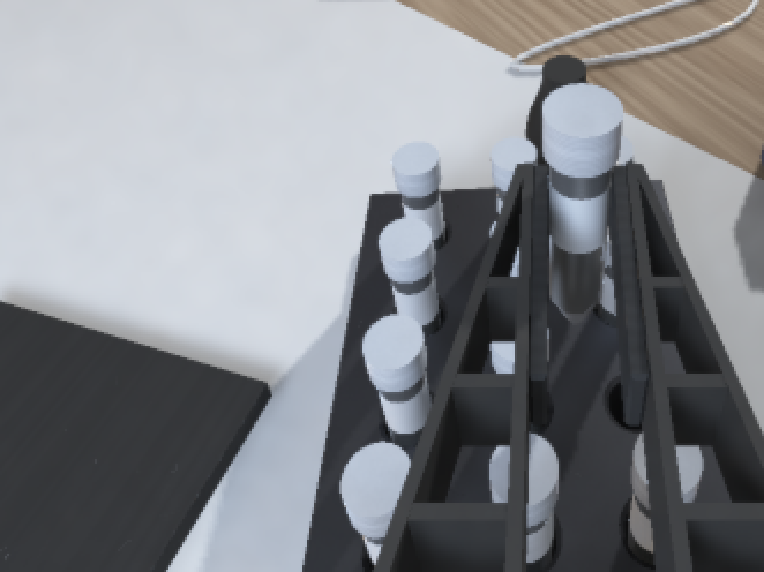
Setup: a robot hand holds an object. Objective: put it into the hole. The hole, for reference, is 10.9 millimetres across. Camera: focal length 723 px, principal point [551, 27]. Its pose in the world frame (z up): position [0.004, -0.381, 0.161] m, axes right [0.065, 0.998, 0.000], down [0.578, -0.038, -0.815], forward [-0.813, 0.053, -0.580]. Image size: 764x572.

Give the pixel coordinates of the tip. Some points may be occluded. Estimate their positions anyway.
[575, 318]
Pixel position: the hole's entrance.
[634, 401]
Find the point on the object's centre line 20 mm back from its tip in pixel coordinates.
[577, 246]
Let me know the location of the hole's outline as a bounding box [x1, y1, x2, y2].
[608, 376, 659, 428]
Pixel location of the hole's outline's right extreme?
[659, 405]
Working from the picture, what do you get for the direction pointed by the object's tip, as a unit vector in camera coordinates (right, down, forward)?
[0.00, 0.81, 0.58]
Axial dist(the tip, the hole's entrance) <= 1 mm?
no
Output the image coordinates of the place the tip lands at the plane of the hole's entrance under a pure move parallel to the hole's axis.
[571, 421]
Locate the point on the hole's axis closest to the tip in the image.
[647, 298]
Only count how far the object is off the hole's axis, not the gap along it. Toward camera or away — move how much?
5.9 mm away from the camera.
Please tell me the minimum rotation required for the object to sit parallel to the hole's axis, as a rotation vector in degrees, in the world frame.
[0, 0, 0]
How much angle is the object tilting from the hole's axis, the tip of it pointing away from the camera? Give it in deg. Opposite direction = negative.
0
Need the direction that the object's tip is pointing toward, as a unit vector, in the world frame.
[0.00, 0.00, -1.00]
